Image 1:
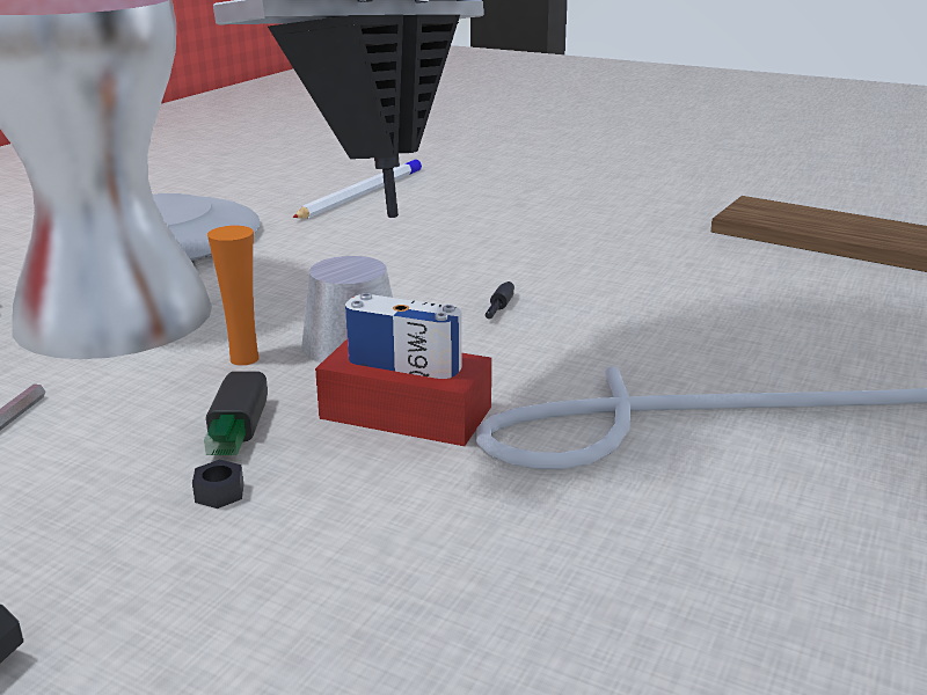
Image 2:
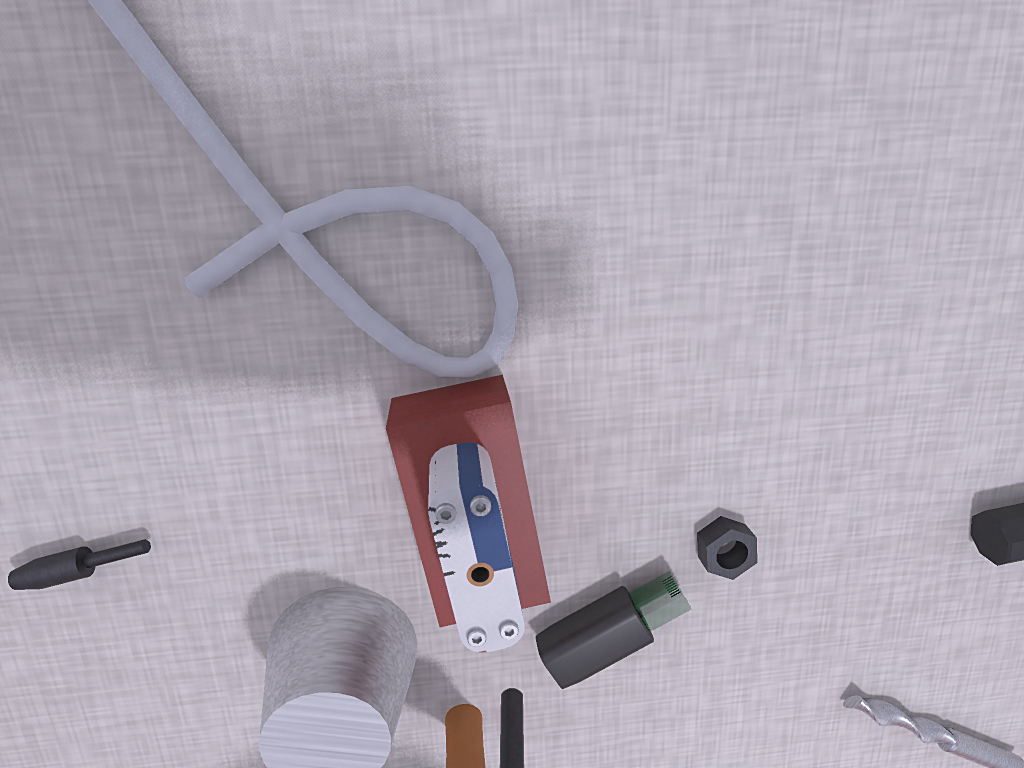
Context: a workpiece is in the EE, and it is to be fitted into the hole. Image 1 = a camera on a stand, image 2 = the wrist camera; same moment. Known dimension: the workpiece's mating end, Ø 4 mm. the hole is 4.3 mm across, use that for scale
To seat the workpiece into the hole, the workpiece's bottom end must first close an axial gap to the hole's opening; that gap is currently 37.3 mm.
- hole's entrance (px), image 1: (400, 308)
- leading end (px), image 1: (393, 217)
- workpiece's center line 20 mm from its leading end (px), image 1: (387, 161)
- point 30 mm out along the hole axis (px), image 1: (398, 233)
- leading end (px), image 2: (511, 693)
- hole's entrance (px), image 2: (480, 574)
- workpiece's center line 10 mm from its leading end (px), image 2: (511, 745)
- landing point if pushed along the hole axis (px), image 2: (495, 572)
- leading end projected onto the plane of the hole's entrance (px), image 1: (396, 311)

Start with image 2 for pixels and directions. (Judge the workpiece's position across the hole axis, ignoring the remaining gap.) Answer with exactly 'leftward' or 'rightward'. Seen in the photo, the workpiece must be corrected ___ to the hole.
leftward

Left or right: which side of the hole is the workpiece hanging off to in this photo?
right

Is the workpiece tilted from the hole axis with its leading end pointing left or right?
right

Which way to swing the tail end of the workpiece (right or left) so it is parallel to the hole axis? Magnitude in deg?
right, 7°

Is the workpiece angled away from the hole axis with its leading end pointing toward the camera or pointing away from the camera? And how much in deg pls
toward, 9°

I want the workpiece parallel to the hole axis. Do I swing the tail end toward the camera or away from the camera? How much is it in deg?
toward, 9°

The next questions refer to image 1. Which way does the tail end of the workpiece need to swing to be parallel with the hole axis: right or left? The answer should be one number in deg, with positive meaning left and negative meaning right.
-4

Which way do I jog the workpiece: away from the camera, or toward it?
away

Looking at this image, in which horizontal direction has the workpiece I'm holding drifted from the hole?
To the left.
